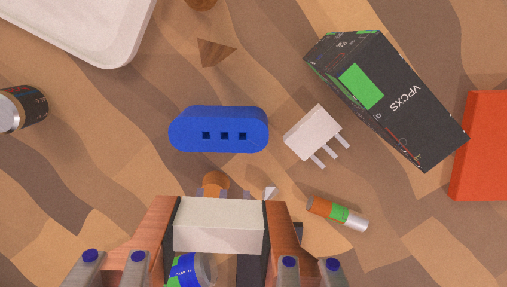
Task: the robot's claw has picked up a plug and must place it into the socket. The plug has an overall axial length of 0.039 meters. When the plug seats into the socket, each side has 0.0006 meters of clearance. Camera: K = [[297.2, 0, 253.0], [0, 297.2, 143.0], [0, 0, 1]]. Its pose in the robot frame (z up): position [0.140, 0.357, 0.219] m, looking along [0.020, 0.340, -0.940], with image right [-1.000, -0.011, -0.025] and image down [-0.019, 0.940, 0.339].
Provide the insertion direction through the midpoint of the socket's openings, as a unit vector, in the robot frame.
[0.00, 0.00, -1.00]
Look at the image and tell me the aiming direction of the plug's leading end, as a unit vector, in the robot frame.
[0.06, -0.02, -1.00]
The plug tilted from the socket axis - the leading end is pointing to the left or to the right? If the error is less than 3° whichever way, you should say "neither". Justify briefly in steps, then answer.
Leading end at (223, 192)
30 mm back along its center line: (219, 227)
If it were straight, that would be at (215, 226)
The difference has a component of 4.4 px to the right
At about 2.29 px/mm, that's 4.4 / 2.29 = 1.9 mm
Its rear end leans asin(1.9 / 30) = 4° that way, so its leading end points to the left
Final answer: left
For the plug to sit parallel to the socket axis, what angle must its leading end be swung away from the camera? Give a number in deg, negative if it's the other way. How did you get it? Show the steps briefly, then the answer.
If it were straight, the plug would be seen about 30° from end-on
It's seen about 30° from end-on
Its rear end leans 30 - 30 = 0°
Final answer: 0
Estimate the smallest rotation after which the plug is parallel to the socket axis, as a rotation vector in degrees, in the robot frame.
[1, 3, 0]
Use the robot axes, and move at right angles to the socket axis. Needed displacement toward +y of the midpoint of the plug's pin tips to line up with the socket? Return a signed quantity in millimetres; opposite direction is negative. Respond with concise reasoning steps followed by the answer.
Move to the right ≈ -9.1 mm, along [-0.96, 0.28, 0.00]
Move further from the camera ≈ -14.1 mm, along [0.28, 0.96, 0.00]
y: -9.1 × 0.28 + -14.1 × 0.96 = -16.1 mm
Final answer: -16.1
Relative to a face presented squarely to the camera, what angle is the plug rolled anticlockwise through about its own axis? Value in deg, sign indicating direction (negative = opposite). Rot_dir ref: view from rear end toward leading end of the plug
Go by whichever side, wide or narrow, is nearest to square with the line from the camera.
3
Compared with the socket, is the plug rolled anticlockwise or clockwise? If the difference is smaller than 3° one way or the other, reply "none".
clockwise
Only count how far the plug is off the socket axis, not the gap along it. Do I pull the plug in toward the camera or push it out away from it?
Pull it in toward the camera, 14.1 mm.
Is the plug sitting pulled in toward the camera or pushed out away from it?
Pushed out away from the camera, 14.1 mm.
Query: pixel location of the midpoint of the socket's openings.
(224, 136)
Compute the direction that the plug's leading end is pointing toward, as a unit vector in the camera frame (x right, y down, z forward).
[-0.04, -0.36, 0.93]
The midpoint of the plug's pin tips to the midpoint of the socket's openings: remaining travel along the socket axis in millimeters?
45.2 mm
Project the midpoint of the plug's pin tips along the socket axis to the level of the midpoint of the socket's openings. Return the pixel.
(231, 159)
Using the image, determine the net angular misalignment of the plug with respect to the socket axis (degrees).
4°
